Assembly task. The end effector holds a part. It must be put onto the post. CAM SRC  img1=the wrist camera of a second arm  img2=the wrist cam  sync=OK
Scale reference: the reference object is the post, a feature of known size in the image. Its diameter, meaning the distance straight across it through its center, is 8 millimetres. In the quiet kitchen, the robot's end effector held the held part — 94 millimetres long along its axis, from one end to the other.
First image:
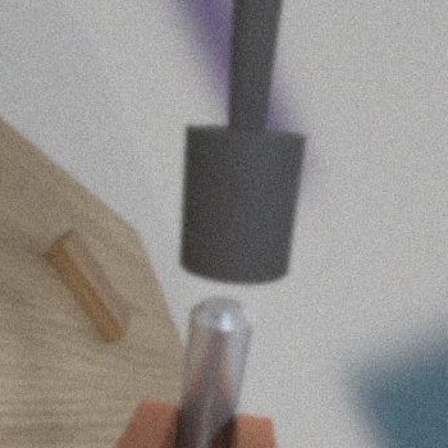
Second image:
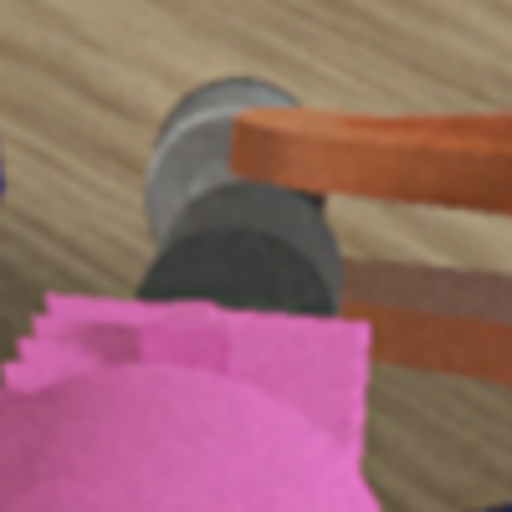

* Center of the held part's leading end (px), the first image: (233, 267)
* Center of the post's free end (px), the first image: (223, 304)
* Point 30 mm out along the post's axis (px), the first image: (266, 26)
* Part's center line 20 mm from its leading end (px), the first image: (250, 77)
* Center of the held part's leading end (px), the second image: (249, 270)
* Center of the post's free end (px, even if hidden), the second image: (230, 262)
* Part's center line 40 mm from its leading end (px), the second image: (196, 450)
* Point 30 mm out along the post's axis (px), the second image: (223, 351)
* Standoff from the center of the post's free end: 5.4 mm
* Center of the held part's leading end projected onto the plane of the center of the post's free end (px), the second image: (249, 257)
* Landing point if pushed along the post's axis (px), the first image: (227, 309)
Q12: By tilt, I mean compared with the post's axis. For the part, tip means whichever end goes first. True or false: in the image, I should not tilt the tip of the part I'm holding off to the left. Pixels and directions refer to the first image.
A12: False
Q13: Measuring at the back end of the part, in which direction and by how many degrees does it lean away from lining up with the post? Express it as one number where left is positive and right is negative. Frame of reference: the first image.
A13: +4°
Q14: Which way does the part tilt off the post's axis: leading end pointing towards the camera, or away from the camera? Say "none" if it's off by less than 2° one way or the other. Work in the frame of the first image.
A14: Towards
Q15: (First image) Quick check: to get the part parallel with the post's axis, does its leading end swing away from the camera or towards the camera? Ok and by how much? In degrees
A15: Away, 3°
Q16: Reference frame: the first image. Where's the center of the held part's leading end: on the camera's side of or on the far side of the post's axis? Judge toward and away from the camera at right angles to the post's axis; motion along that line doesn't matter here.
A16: Camera's side
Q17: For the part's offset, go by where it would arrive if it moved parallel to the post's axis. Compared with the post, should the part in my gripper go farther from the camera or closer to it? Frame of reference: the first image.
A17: It should go farther from the camera.
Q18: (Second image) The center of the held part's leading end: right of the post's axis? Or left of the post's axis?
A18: Right
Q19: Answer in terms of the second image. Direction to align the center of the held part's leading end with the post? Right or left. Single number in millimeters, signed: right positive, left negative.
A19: -1.4
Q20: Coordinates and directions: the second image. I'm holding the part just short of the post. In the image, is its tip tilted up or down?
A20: Up
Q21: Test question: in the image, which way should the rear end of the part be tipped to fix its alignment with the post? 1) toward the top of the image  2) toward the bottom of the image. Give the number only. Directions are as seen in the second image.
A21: 1
